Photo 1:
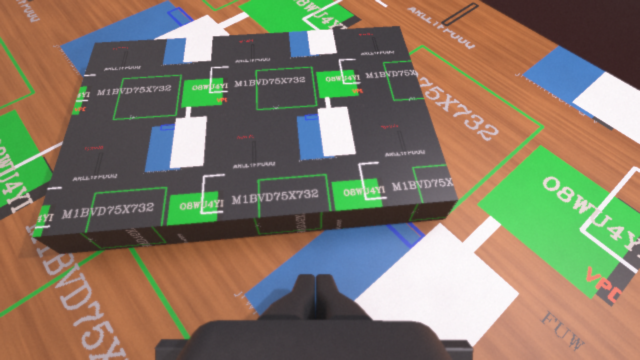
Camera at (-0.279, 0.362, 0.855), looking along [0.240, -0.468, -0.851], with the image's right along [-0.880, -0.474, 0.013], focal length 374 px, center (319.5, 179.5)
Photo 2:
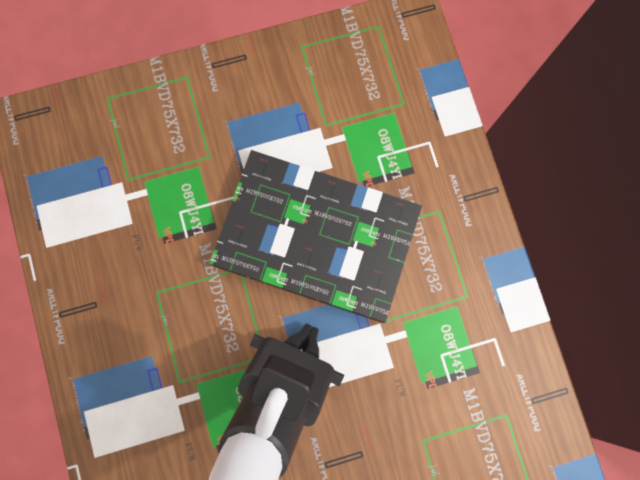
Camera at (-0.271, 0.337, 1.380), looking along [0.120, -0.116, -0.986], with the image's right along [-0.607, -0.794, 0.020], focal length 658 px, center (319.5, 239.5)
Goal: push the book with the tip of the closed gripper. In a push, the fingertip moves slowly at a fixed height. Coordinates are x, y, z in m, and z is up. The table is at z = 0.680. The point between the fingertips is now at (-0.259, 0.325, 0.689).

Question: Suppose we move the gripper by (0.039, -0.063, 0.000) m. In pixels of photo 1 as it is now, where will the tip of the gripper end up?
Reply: (307, 159)

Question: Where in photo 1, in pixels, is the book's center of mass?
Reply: (254, 123)

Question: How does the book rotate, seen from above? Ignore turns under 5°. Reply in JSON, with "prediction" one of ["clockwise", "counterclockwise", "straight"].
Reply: {"prediction": "counterclockwise"}

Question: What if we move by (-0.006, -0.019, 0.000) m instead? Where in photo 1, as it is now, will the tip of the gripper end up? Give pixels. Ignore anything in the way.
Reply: (347, 267)

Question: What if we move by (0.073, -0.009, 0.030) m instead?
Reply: (174, 179)

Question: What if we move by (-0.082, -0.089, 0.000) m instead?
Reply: (547, 218)

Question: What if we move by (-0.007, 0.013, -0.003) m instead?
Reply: (313, 335)

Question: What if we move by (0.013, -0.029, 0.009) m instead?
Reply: (320, 224)
